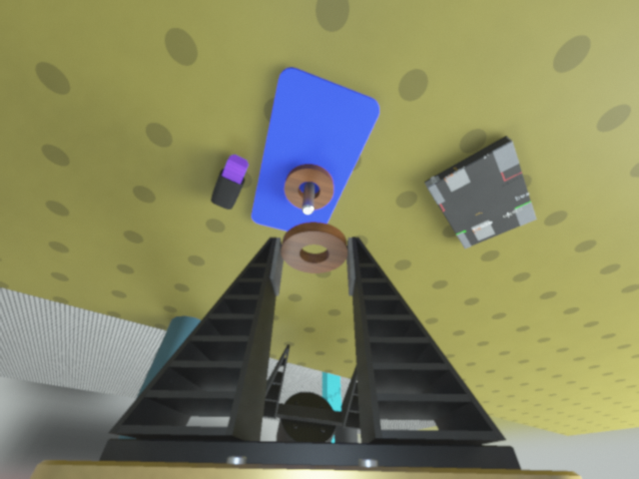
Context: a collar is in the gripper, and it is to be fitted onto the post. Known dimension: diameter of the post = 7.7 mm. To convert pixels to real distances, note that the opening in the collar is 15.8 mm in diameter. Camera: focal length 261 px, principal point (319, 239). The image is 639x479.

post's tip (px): (307, 210)
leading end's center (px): (314, 244)
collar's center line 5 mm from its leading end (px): (314, 251)
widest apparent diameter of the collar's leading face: 64 px
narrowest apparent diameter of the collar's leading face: 42 px
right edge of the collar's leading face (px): (346, 246)
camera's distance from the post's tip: 17.0 cm
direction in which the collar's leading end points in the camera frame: [0.02, -0.74, 0.67]
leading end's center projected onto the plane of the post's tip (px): (316, 206)
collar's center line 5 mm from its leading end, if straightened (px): (314, 251)

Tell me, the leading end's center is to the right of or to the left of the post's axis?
right

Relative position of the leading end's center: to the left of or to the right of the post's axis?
right

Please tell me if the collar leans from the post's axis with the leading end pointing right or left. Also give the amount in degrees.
0°

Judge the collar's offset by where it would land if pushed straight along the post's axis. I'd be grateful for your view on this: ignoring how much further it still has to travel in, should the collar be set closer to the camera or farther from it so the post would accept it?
farther

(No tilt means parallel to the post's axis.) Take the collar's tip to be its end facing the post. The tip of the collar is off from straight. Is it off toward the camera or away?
toward

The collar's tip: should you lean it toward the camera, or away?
away
